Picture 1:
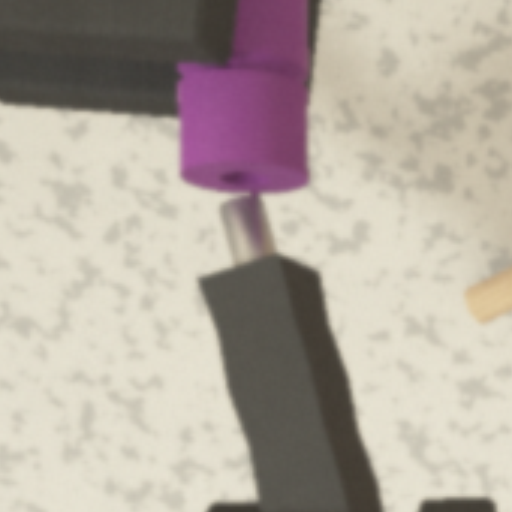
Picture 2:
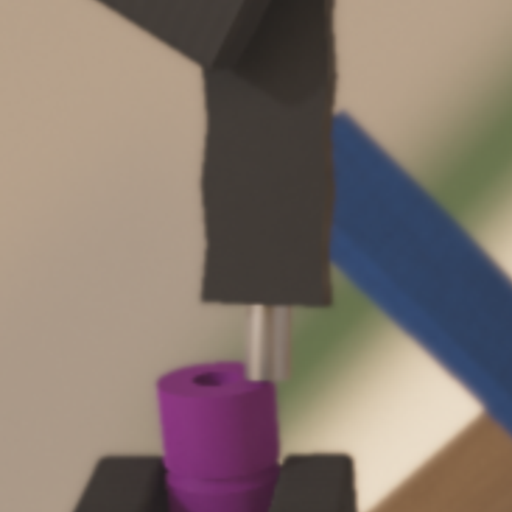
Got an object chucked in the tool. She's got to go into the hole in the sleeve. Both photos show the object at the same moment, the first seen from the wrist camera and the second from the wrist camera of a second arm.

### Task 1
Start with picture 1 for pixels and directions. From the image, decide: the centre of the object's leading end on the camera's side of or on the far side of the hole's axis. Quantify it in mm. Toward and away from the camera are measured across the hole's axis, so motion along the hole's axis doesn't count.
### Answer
far side, 5.5 mm
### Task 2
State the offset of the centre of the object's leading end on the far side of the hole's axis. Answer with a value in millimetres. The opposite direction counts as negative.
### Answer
5.5
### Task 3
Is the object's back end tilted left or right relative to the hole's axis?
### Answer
right
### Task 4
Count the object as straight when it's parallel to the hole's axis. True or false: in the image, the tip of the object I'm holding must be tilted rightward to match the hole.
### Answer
True
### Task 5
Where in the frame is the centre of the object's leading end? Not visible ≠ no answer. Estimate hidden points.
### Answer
[240, 202]
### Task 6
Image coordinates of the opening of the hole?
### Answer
[244, 178]
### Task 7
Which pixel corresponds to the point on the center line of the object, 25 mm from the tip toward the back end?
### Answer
[319, 487]
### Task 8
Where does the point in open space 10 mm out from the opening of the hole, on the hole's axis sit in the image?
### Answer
[246, 301]
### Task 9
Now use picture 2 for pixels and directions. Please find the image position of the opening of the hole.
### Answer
[215, 378]
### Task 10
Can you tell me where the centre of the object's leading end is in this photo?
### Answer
[267, 379]
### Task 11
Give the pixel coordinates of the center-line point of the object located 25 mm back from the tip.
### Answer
[271, 76]
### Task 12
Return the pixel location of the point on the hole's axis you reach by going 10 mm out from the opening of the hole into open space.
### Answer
[205, 265]
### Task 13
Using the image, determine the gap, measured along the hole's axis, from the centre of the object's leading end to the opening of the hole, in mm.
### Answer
0.6 mm
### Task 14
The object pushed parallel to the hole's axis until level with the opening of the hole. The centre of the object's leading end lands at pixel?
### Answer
[268, 386]
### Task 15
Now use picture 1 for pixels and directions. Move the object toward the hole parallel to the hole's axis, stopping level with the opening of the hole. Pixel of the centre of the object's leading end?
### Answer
[240, 195]
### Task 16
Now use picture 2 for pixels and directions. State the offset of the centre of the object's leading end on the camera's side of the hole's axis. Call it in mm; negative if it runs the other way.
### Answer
3.3
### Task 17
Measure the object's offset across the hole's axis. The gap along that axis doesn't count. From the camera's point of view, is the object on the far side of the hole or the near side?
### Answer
The near side
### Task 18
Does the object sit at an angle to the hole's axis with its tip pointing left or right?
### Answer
left
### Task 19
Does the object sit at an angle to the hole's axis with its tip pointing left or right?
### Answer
left
